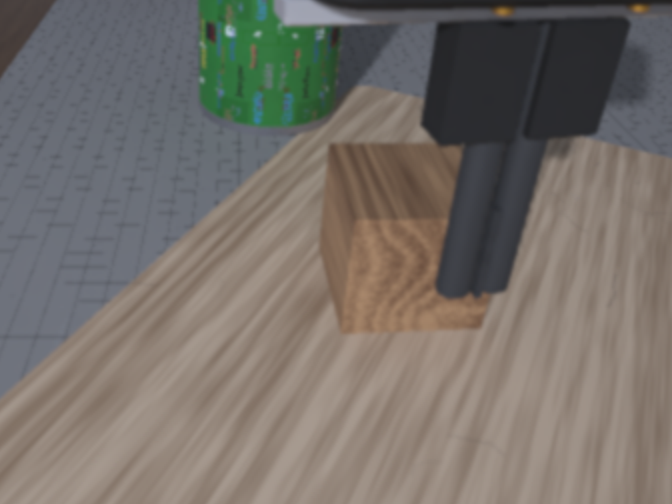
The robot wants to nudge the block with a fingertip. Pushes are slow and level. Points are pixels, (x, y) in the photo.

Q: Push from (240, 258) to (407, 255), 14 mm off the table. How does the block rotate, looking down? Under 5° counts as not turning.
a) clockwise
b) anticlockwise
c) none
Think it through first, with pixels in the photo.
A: In the photo, it goes mostly right.
The center of mass is at (403, 233). Projected to the push's height, it's at (399, 255).
The push's line passes through the center of mass.
Pushing right, through the center of mass, slides it with almost no turn.
Answer: c
